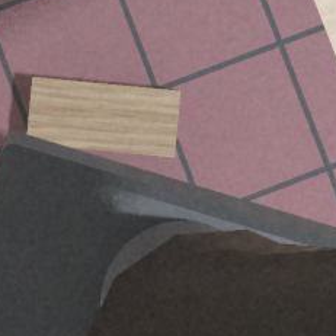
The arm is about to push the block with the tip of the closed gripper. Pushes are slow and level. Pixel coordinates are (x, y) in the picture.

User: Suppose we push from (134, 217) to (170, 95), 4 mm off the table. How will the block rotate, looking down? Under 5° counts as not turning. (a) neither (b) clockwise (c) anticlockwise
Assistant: c
